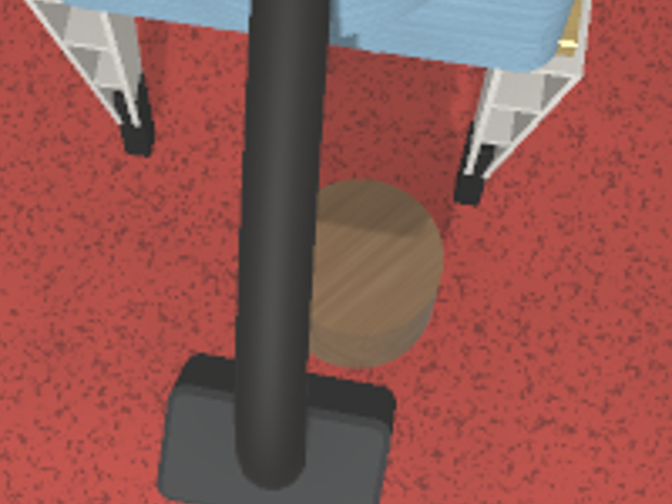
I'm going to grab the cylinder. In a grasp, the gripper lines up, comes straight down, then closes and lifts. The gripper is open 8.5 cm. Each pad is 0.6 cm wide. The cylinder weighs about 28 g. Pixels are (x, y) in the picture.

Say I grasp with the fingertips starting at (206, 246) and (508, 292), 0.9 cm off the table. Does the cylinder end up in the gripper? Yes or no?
Yes
